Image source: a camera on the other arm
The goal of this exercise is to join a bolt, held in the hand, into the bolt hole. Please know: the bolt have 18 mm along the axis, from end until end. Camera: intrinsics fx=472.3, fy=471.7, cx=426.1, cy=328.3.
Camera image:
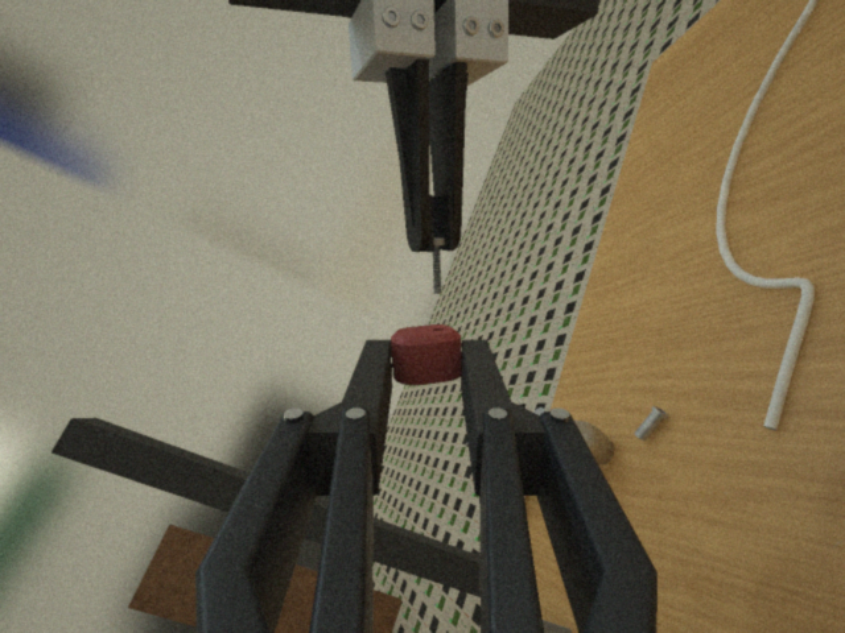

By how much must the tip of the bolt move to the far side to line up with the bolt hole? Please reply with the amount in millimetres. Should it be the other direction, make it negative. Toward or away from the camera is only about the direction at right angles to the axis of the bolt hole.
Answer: -0.1
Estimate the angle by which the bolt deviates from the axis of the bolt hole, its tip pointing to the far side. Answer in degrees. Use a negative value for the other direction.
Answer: 0
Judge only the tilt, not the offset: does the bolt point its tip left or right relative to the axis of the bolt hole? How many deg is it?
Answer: 0°
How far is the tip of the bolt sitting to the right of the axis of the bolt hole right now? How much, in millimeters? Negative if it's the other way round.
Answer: 0.2
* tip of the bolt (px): (437, 293)
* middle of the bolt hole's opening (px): (438, 329)
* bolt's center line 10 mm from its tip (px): (436, 264)
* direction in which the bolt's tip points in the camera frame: [0.04, 0.97, 0.24]
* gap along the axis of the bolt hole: 12.5 mm
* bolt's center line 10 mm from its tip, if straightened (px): (436, 264)
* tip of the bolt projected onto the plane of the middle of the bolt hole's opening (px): (439, 329)
